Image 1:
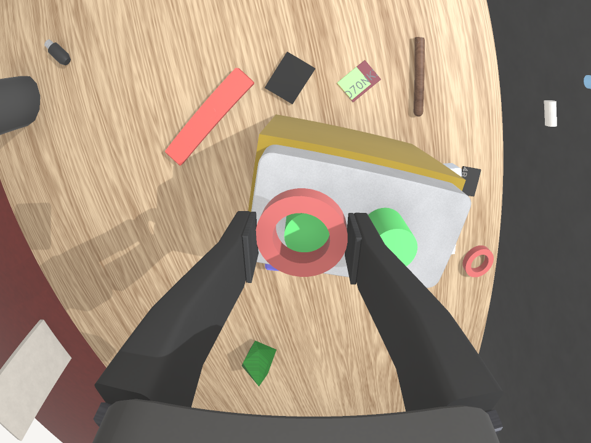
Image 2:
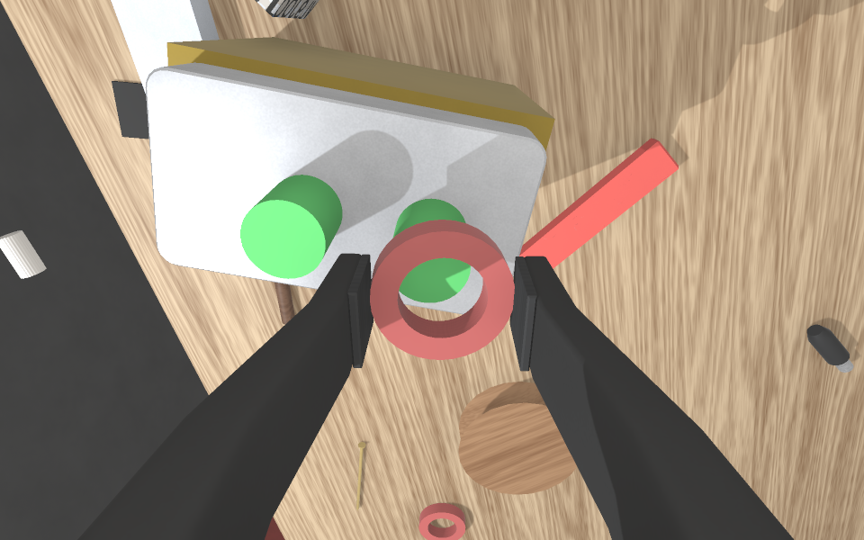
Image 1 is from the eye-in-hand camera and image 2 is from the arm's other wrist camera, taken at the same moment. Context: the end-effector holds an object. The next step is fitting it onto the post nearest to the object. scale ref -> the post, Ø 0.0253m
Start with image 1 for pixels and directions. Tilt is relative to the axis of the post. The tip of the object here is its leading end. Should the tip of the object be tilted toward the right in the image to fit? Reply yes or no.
no
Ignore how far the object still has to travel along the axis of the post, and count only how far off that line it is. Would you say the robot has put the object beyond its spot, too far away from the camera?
No
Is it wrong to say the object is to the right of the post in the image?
Yes
